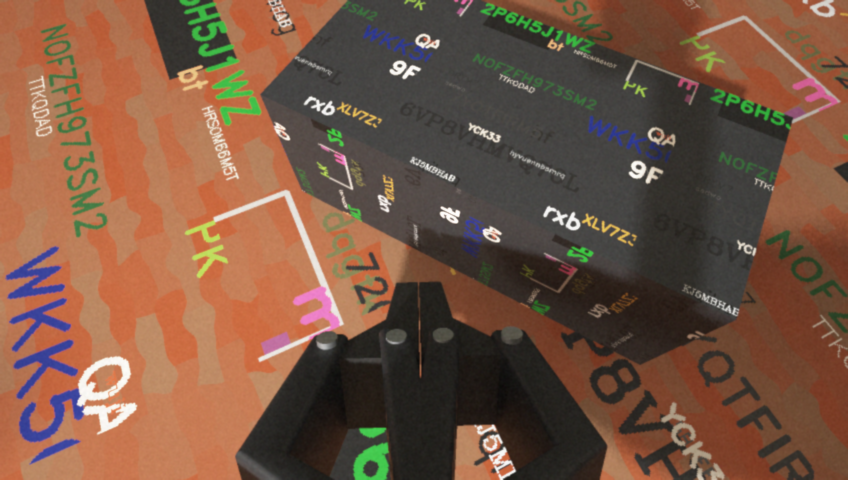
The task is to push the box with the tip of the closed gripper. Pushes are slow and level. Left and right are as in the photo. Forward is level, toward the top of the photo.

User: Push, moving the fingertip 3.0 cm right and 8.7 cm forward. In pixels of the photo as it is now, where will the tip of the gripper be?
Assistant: (504, 80)

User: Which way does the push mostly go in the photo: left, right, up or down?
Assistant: up

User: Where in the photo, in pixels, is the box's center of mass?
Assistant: (508, 159)

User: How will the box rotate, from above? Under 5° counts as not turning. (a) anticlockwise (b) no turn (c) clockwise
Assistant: c
